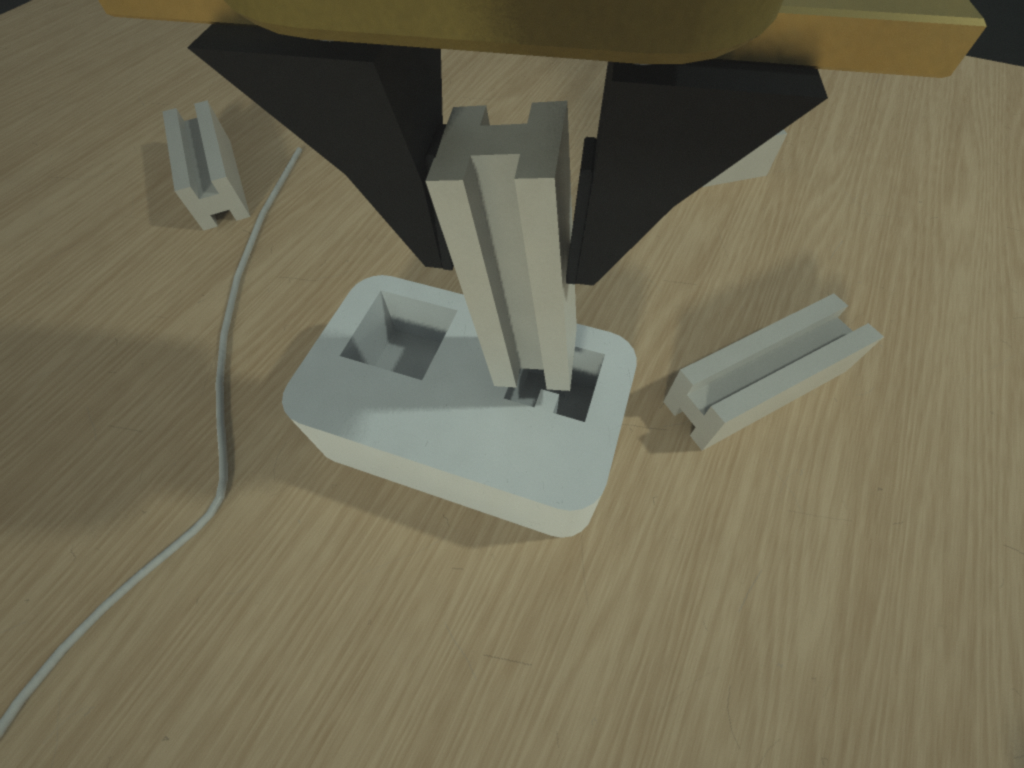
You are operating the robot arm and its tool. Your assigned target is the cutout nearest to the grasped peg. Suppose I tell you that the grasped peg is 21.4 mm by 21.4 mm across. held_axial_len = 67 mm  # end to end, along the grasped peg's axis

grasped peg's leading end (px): (536, 356)
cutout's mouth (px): (555, 375)
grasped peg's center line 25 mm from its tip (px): (526, 299)
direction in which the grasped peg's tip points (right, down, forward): [0.14, 0.51, 0.85]
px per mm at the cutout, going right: 3.3
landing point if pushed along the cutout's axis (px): (535, 369)
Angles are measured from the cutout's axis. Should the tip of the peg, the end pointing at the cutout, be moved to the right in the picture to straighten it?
No
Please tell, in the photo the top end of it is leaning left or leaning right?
left
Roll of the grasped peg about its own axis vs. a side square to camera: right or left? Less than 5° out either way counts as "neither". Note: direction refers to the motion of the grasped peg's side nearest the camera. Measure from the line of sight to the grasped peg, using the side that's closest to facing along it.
left
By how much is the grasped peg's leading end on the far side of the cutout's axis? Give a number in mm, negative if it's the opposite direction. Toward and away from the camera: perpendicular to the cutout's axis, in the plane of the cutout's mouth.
2
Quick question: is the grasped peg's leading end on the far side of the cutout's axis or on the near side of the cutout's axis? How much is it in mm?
2 mm to the far side
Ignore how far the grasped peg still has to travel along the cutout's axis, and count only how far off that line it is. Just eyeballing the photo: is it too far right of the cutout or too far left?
It's too far left.
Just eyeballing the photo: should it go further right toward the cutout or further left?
It should go further right.
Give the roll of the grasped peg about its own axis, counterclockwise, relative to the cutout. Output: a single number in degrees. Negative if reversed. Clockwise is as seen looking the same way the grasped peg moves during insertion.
10
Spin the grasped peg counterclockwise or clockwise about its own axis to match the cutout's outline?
clockwise
